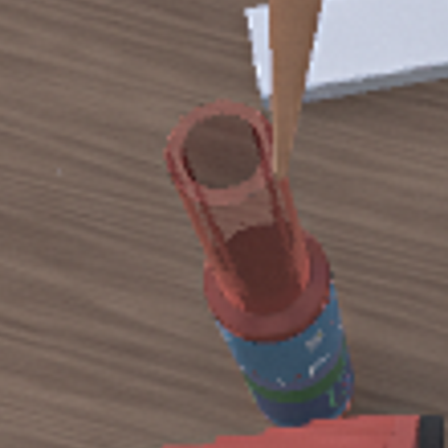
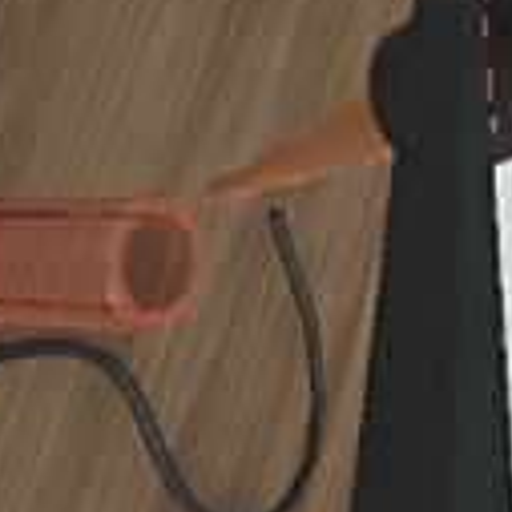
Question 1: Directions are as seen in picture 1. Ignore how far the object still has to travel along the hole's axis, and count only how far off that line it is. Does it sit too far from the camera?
No.
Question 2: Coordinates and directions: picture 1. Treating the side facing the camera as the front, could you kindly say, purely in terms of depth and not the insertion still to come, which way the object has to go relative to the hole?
Toward the back
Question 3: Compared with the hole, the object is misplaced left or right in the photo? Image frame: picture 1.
Right
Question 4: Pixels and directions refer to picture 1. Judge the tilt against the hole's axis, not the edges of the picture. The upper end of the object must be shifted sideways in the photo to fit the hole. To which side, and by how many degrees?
Left, 15°
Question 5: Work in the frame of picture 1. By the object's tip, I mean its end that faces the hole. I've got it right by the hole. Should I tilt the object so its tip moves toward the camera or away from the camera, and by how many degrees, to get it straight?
Tip away from the camera, 17°
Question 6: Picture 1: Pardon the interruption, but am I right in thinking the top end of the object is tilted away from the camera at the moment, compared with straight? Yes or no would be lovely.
Yes
